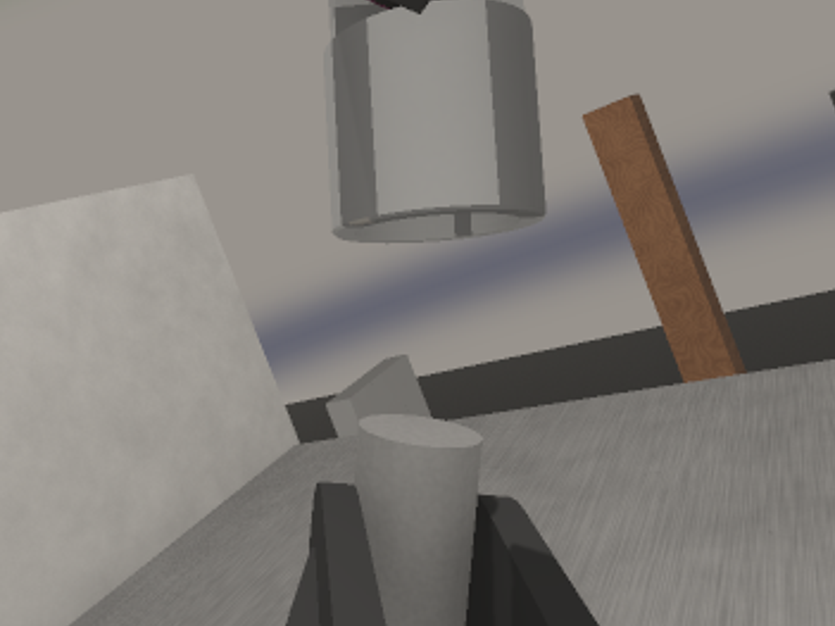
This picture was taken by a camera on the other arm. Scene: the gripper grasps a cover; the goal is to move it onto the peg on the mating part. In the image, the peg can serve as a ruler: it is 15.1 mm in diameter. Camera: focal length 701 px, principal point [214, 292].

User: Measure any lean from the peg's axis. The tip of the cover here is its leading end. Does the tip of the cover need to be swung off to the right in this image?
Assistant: No.
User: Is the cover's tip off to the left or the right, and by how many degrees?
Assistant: The right, 8°
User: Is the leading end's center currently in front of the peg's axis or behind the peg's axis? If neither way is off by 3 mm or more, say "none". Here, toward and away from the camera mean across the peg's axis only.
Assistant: in front
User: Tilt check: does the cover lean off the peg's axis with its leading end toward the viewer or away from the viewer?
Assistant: toward
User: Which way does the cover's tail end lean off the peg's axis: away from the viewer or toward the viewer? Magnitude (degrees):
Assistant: away, 7°
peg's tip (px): [419, 429]
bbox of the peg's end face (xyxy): [358, 414, 482, 447]
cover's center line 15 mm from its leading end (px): [425, 82]
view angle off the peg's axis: 76°
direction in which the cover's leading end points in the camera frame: [0.04, 1.00, -0.08]
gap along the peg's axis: 24.9 mm
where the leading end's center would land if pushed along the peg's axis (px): [413, 471]
